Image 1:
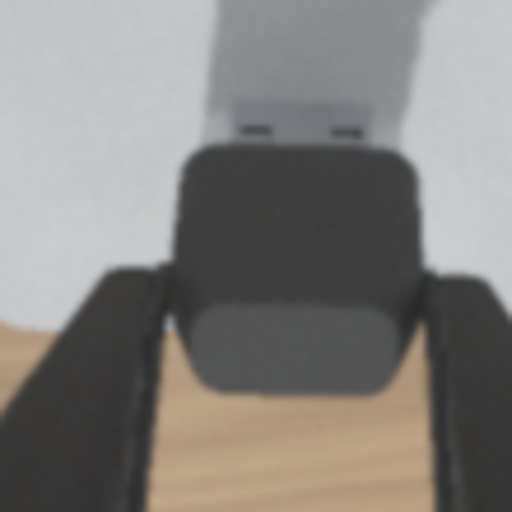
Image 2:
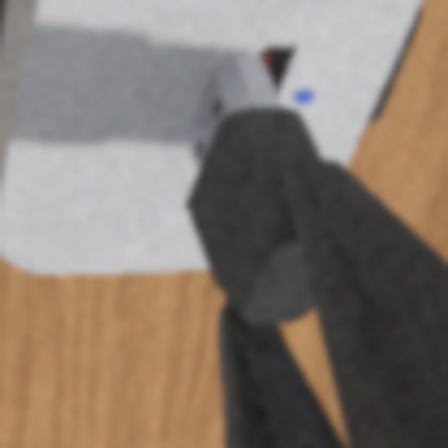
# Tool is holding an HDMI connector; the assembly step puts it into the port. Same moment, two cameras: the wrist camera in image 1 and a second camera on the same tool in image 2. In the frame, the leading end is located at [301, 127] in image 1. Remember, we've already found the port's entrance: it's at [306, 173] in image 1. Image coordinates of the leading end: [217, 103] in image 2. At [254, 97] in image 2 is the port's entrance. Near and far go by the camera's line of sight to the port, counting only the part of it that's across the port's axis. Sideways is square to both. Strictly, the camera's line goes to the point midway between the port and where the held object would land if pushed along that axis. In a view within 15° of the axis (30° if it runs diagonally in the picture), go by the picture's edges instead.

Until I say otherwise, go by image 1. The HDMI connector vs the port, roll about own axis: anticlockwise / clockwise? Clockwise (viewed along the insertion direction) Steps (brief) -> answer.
Across its leading end, its midline runs from [202, 124] to [400, 130]
Matched to the port, that would run from [202, 129] to [400, 125]
So it's rolled about 3° clockwise
Final answer: Clockwise

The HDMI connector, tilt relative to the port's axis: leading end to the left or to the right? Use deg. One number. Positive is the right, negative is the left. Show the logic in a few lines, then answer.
Leading end at [301, 127]
20 mm back along its center line: [296, 291]
If it were straight, that would be at [297, 291]
The difference has a component of 0.8 px to the left
At about 15.84 px/mm, that's 0.8 / 15.84 = 0.1 mm
Its tail end leans asin(0.1 / 20) = 0° that way
Final answer: 0

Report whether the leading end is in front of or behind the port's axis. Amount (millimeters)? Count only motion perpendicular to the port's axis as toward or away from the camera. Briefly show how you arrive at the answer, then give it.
Image 1: leading end at [301, 127], port at [306, 173]
Image 2: leading end at [217, 103], port at [254, 97]
Let g be the gap along the axis, d the offset away from image 1's camera, and s the offset to the right in image 1
s ≈ -0.4 mm
In image 1 it looks -3.2 mm out along the axis: 0.54 g + 0.84 d = -3.2
In image 2 it looks -3.7 mm across the axis (right is positive): 0.83 d + 0.55 s = -3.7
Solving: g = 0.6 mm, d = -4.2 mm
Final answer: In front, 4.2 mm

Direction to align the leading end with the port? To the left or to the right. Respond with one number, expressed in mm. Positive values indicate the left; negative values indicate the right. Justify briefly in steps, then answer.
Leading end at [301, 127], port at [306, 173]
Gap along the axis ≈ 0.5 mm
Pushed straight in, it lands at [301, 124]
Its miss has a component of 5.8 px to the left
Scale that way ≈ 13.98 px/mm
Offset = 5.8 / 13.98 = 0.4 mm
Final answer: -0.4

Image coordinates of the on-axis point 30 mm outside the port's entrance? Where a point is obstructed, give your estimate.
[300, 439]

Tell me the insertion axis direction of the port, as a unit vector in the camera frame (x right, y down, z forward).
[-0.01, -0.52, 0.85]

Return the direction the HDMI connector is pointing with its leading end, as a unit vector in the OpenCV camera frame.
[-0.01, -0.52, 0.85]

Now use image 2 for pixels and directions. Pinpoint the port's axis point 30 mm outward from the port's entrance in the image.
[347, 305]

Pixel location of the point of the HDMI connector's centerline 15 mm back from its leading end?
[258, 201]

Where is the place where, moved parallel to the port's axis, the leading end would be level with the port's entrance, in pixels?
[216, 100]
